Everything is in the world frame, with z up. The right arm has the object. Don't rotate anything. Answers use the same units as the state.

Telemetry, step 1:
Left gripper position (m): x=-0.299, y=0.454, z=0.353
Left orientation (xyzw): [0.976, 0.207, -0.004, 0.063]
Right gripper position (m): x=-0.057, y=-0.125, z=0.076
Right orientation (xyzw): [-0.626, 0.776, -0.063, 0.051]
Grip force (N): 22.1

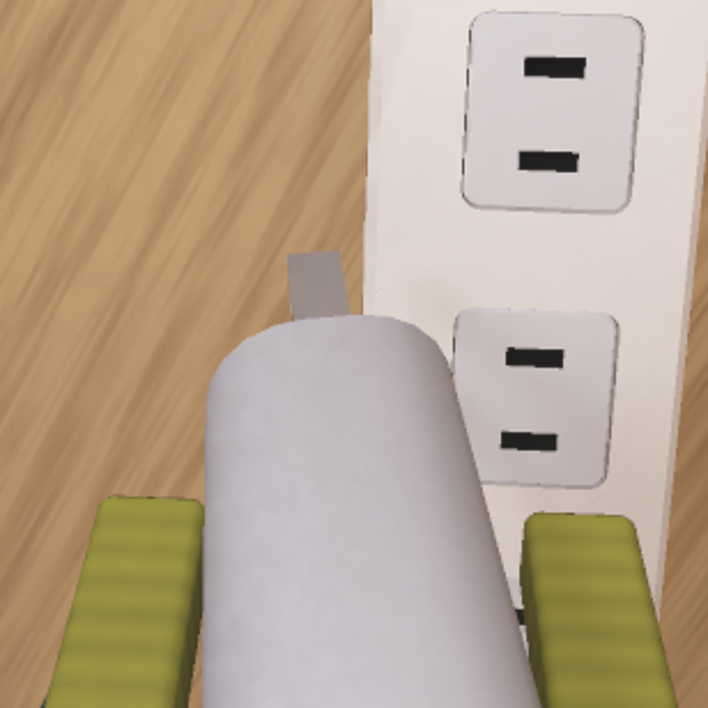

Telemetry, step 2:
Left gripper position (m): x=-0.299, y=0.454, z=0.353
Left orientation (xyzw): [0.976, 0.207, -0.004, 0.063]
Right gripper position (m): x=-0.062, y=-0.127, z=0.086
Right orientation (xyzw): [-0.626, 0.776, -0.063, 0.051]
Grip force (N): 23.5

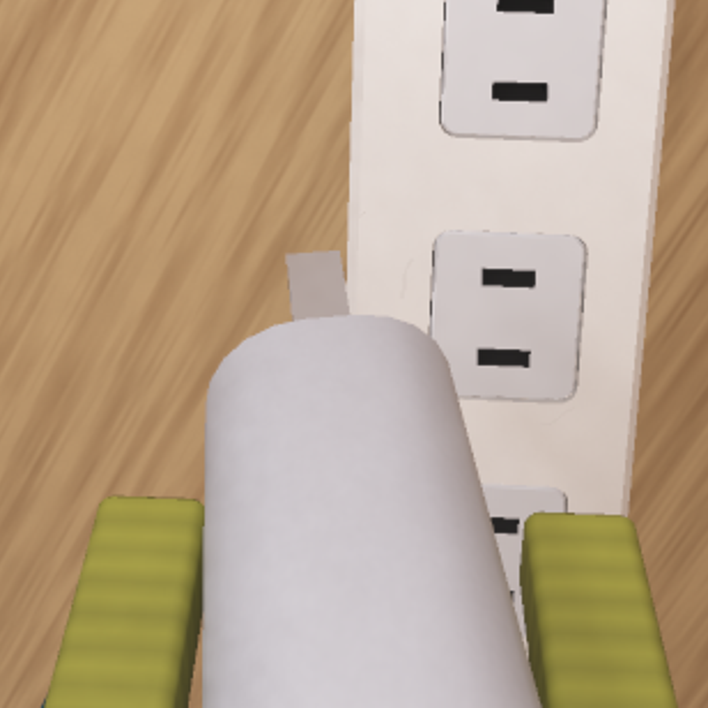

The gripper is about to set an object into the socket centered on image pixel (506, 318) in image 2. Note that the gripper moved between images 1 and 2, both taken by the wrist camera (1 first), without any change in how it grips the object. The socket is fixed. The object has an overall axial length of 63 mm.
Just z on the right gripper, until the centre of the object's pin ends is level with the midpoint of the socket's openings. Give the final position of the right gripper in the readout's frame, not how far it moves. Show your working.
Now at x=-0.062, y=-0.127, z=0.086
Move by x=0.000, y=0.000, z=-0.019
x: -0.062 + 0.000 = -0.062
y: -0.127 + 0.000 = -0.127
z: 0.086 - 0.019 = 0.067
Answer: x=-0.062, y=-0.127, z=0.067

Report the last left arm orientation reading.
[0.976, 0.207, -0.004, 0.063]
